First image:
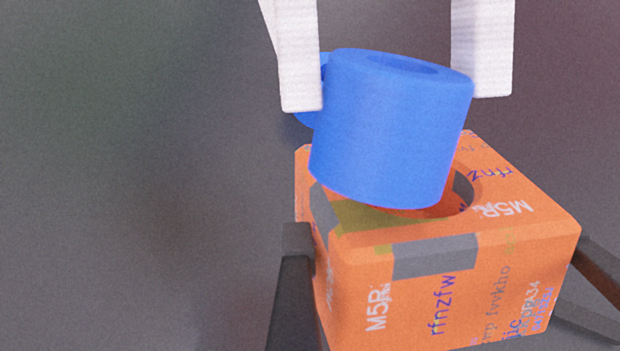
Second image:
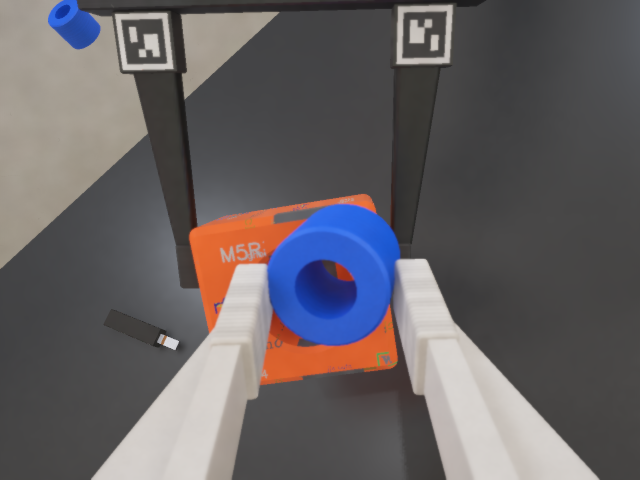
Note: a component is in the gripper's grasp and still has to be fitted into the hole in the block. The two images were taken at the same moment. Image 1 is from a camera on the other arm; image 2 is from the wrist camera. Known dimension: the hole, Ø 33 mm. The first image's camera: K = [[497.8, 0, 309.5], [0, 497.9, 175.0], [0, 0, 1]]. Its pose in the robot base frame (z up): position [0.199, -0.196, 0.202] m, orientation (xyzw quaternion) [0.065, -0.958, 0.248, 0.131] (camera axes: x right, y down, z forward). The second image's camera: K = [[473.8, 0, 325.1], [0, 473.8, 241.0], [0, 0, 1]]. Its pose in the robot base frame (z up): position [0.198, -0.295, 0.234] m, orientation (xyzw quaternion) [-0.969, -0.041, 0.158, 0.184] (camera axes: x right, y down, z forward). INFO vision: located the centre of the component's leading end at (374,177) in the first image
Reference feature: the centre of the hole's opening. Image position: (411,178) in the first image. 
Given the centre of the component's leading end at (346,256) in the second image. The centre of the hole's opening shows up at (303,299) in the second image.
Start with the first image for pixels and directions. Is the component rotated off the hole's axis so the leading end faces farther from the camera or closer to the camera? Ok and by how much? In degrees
10 deg closer
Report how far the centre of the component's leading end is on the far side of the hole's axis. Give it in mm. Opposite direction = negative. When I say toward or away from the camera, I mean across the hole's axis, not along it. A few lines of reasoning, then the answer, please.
The first image: leading end at (374,177), hole at (411,178)
The second image: leading end at (346,256), hole at (303,299)
Let g be the gap along the axis, d the offset away from the first image's camera, and s the offset to the right in the first image
s ≈ -8.9 mm
In the first image it looks -0.7 mm out along the axis: 0.87 g + 0.5 d + 0.02 s = -0.7
In the second image it looks -15.6 mm out along the axis: 0.3 g + 0.95 d + 0.09 s = -15.6
Solving: g = 10.2 mm, d = -18.8 mm
So: -18.8
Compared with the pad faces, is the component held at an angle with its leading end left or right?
left
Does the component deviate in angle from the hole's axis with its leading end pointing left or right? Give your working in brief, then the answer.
Leading end at (374,177)
20 mm back along its center line: (395,90)
If it were straight, that would be at (381,92)
The difference has a component of 13.3 px right
At about 4.89 px/mm, that's 13.3 / 4.89 = 2.7 mm
Its back end leans asin(2.7 / 20) = 8° that way, so its leading end points left
So: left
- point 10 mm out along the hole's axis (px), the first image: (415,145)
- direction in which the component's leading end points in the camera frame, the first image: [-0.18, 0.91, 0.38]
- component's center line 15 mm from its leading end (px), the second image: (335,274)
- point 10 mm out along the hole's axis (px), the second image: (299,308)
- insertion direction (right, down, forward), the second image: [0.06, -0.17, 0.98]
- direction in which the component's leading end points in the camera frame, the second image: [0.24, -0.28, 0.93]
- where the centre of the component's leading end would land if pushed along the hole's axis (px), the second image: (347,249)
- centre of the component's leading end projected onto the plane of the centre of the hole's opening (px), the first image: (370,215)
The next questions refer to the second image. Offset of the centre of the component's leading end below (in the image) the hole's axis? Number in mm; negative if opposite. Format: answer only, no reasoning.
-16.0
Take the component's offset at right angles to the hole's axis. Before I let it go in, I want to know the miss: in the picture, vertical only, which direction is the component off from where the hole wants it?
Up
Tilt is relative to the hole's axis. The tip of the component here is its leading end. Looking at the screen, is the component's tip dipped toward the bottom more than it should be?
No
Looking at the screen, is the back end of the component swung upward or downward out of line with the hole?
downward
